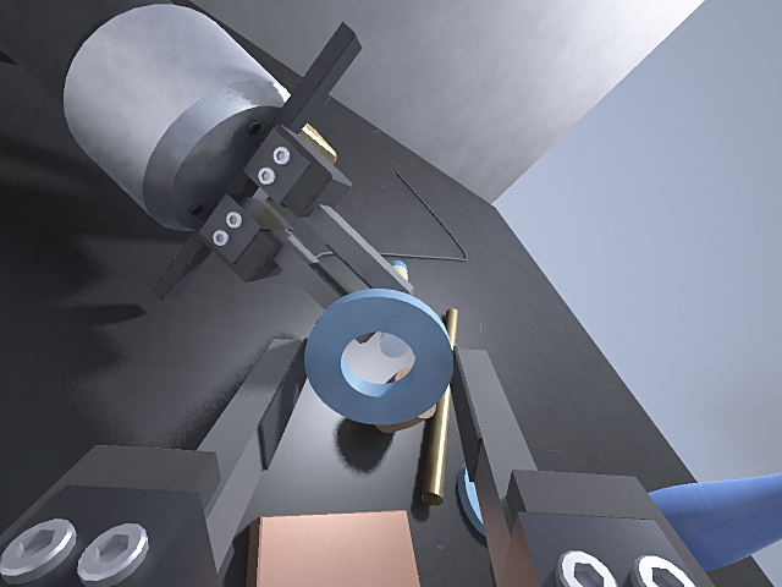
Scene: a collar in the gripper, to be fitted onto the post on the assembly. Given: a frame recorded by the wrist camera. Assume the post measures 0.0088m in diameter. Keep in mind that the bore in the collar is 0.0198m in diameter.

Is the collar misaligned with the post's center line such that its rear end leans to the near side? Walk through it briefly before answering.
Leading end at [379, 354]
10 mm back along its center line: [377, 375]
If it were straight, that would be at [377, 373]
The difference has a component of 1.9 px to the far side
At about 3.5 px/mm, that's 1.9 / 3.5 = 0.5 mm
Its rear end leans asin(0.5 / 10) = 3° that way, so its leading end points to the near side
=> No
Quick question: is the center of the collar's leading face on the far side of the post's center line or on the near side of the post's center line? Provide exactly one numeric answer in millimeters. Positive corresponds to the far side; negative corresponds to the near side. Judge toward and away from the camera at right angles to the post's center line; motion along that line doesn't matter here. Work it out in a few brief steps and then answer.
Leading end at [379, 354], post at [394, 345]
Gap along the axis ≈ 10.2 mm
Pushed straight on, it lands at [381, 338]
Its miss has a component of 6.2 px to the near side
Scale that way ≈ 2.96 px/mm
Offset = 6.2 / 2.96 = 2.1 mm
=> -2.1
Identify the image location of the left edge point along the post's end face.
[379, 344]
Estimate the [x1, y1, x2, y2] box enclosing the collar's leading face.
[309, 288, 450, 410]
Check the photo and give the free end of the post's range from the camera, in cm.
10.8 cm
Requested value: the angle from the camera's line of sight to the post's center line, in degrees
27°
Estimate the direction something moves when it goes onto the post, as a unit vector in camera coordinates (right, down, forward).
[0.02, -0.32, 0.95]
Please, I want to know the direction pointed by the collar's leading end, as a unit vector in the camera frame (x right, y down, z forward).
[0.03, -0.37, 0.93]
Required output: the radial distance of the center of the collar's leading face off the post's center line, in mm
4.5 mm
